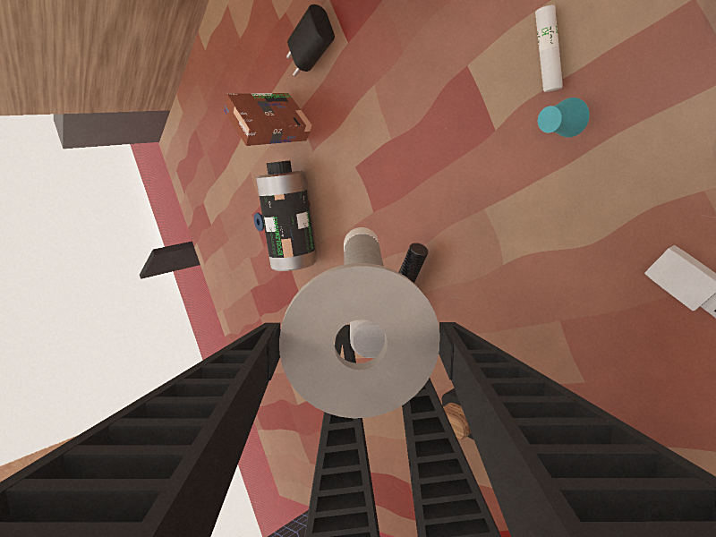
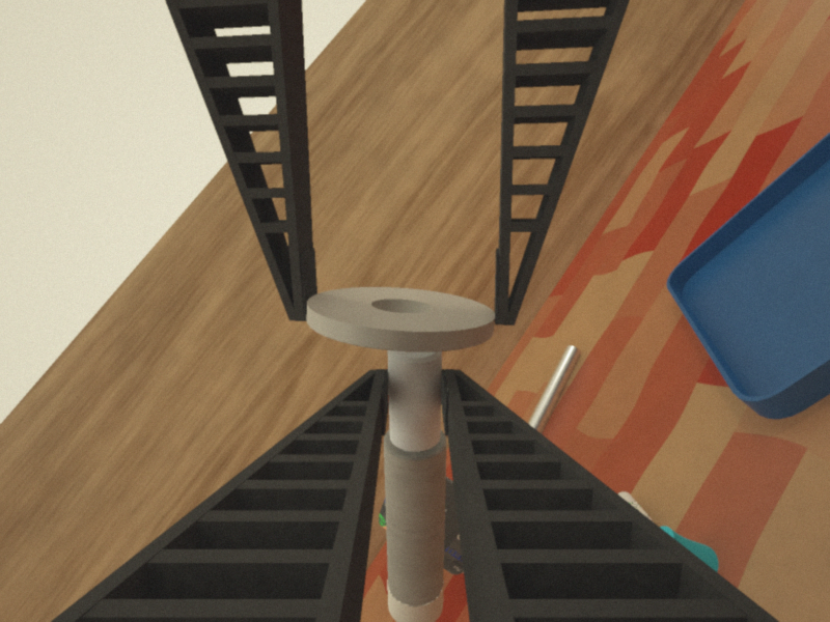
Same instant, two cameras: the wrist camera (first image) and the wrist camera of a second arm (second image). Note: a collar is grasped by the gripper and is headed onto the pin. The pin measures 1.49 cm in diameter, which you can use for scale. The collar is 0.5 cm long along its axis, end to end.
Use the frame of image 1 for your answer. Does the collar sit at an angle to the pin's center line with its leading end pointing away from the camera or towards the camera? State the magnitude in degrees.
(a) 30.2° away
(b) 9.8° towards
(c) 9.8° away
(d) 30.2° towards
c
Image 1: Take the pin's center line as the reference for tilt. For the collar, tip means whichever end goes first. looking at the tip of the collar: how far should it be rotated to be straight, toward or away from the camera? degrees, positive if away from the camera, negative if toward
-9.8°
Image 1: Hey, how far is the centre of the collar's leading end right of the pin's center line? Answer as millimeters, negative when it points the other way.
-4
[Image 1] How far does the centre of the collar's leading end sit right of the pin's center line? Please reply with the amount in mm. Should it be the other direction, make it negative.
-4
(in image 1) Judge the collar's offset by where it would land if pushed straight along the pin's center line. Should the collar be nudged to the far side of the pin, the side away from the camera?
Yes
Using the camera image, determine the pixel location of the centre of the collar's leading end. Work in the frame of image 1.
(359, 339)
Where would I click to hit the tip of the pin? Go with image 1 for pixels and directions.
(372, 341)
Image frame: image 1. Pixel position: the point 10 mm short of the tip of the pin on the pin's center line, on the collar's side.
(373, 358)
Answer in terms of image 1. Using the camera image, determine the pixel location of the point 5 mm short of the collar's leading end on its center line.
(360, 345)
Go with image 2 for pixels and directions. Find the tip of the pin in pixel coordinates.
(414, 346)
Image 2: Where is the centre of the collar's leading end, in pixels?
(400, 323)
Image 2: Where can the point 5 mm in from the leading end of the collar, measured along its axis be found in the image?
(401, 305)
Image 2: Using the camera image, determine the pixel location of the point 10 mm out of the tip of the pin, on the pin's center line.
(414, 313)
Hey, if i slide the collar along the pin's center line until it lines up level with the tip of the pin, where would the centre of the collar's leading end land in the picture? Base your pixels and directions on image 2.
(400, 339)
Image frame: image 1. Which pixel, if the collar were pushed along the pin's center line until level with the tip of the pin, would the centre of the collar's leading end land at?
(358, 331)
